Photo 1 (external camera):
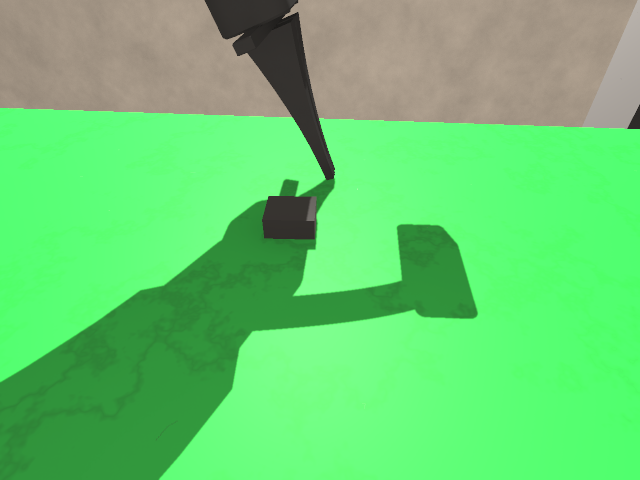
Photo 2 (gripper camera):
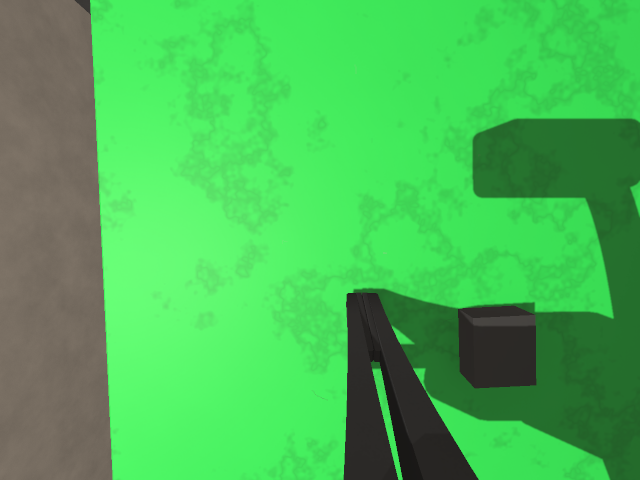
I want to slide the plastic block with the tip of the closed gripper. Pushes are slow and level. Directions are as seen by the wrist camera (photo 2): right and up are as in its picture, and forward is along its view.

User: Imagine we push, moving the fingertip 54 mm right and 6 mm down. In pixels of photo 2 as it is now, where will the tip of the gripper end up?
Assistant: (477, 309)

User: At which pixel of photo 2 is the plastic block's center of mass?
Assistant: (495, 345)

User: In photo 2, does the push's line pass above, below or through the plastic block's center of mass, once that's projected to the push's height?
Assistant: Above it

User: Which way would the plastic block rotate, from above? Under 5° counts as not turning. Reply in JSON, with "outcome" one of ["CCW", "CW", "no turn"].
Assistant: {"outcome": "CW"}

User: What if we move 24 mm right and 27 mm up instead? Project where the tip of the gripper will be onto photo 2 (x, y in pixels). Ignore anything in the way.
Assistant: (413, 237)

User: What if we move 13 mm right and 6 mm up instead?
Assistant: (389, 284)

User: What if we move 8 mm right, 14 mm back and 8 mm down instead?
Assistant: (385, 323)
